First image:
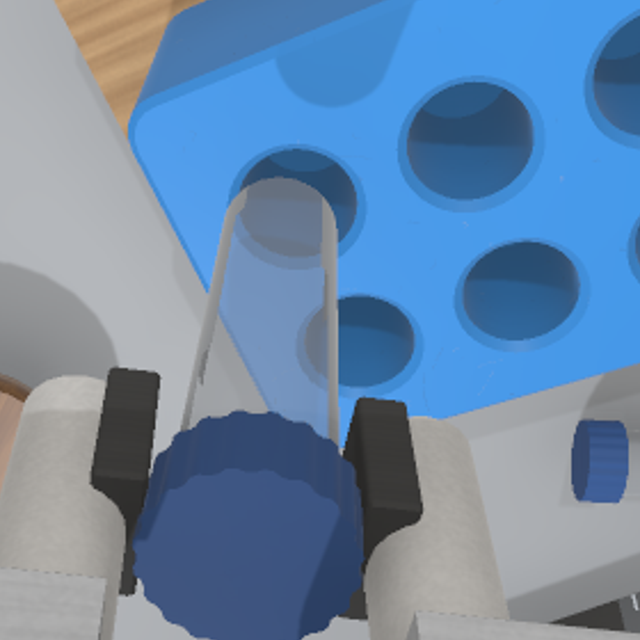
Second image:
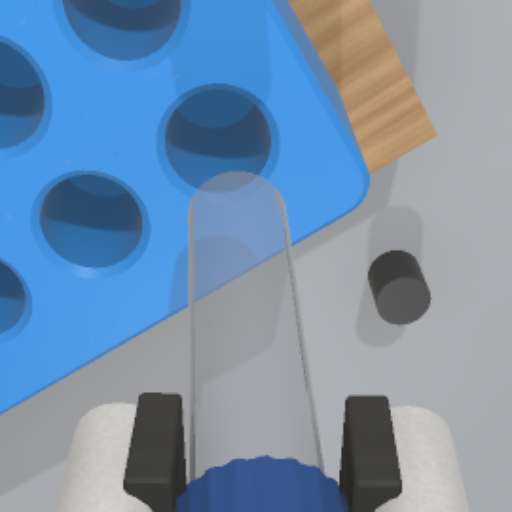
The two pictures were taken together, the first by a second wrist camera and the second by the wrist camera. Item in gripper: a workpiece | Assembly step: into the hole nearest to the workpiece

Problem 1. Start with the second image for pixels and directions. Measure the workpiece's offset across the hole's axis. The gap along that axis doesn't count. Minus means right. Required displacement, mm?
3 mm
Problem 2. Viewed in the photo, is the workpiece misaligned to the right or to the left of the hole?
Right
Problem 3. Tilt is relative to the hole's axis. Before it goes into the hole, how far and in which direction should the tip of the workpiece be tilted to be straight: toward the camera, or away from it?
6° away from the camera
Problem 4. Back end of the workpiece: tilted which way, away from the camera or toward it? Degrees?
Away from the camera, 6°
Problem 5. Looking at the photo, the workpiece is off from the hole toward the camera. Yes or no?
No
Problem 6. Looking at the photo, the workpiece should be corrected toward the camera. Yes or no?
Yes
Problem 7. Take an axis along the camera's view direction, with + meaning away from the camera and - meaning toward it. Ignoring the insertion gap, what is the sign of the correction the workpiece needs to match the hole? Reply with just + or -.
-
